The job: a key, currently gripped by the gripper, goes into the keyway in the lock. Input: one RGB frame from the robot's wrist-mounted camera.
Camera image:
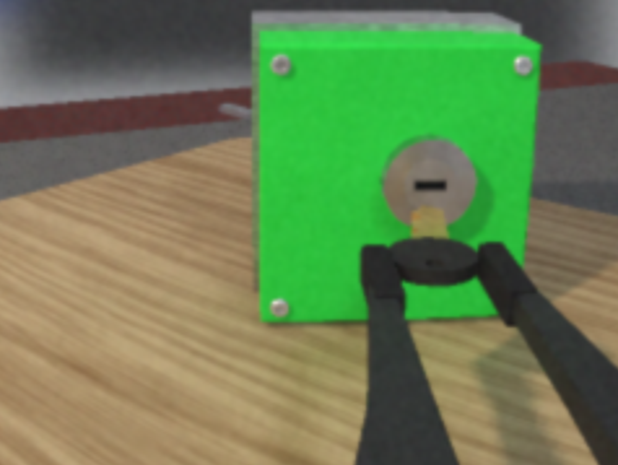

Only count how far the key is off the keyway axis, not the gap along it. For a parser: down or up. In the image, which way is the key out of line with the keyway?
down
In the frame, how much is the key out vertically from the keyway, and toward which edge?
3.6 mm, toward the bottom edge
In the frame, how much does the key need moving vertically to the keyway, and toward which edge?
3.6 mm, toward the top edge
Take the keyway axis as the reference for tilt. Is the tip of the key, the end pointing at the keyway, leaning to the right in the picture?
Yes
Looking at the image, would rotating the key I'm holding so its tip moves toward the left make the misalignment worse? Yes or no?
No
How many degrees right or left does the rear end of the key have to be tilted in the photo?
8° right.
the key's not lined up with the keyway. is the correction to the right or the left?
to the right
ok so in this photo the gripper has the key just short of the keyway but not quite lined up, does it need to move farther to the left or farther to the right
farther to the right
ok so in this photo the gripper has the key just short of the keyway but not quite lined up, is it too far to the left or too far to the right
too far to the left
